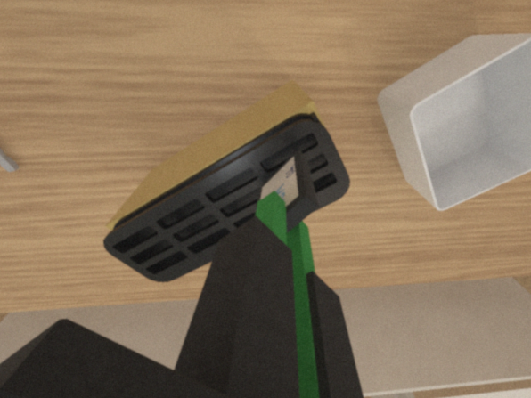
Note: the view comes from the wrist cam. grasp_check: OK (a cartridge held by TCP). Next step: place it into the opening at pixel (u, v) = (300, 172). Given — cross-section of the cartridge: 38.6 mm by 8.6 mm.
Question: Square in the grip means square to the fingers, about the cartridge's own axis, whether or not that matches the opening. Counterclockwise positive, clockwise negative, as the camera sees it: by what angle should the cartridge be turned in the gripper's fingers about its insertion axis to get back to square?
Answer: -9°
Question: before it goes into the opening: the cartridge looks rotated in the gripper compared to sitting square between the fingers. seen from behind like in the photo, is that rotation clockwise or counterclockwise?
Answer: counterclockwise
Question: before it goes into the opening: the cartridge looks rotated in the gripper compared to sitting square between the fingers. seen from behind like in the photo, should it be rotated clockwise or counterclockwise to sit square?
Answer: clockwise
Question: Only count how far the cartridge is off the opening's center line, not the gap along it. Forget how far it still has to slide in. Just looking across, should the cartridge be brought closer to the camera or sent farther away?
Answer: farther away
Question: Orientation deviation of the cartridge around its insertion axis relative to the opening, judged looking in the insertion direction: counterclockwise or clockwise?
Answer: counterclockwise
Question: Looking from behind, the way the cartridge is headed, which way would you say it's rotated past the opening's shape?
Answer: Counterclockwise.
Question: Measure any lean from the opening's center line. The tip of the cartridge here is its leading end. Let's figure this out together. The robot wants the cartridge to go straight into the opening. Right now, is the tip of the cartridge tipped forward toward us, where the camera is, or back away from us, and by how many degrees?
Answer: Back away from us, 5 degrees.
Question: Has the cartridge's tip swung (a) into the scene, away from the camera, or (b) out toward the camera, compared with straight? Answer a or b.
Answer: a
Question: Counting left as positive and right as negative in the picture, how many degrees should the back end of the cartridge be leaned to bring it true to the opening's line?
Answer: -4°
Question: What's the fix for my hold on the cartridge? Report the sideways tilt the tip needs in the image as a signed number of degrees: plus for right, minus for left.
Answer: -4°
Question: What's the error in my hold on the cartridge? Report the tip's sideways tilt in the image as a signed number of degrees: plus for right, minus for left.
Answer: 4°
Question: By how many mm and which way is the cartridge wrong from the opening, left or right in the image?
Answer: 12.0 mm left
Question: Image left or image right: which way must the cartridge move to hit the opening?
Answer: Image right
